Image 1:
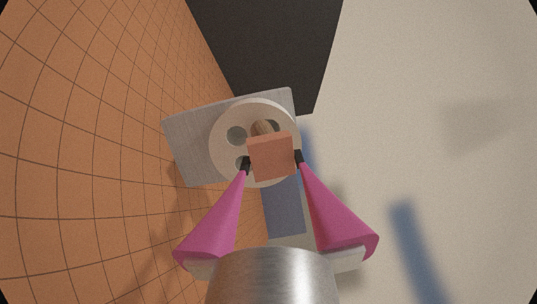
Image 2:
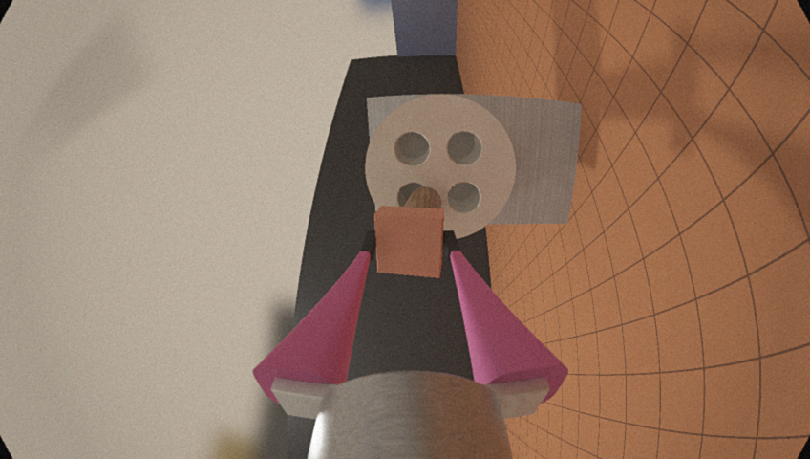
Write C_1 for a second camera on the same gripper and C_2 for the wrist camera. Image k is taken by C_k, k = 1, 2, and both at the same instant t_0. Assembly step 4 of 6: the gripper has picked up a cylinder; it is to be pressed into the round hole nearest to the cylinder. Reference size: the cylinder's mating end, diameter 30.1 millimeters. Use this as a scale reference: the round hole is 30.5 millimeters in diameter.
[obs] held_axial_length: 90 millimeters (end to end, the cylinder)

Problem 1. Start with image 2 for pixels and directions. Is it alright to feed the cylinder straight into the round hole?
Not yet. Swing the cylinder's rear end 7 degrees right, pivoting on its leading end. Shift the cylinder 10.6 mm left and 2.2 mm towards the camera. Then slide it straight in.
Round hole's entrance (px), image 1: (268, 129)
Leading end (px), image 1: (261, 129)
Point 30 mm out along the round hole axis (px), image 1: (269, 137)
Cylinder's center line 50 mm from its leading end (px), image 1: (266, 144)
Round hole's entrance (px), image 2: (414, 198)
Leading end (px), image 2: (425, 202)
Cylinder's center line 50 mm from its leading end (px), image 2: (417, 223)
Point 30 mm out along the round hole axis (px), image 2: (412, 210)
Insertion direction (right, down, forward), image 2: [0.07, -0.43, 0.90]
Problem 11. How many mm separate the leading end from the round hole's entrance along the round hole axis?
Unclear from this far: probably 0 to 23 mm. A closer look would help.
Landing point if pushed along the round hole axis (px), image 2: (425, 201)
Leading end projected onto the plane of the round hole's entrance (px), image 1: (261, 129)
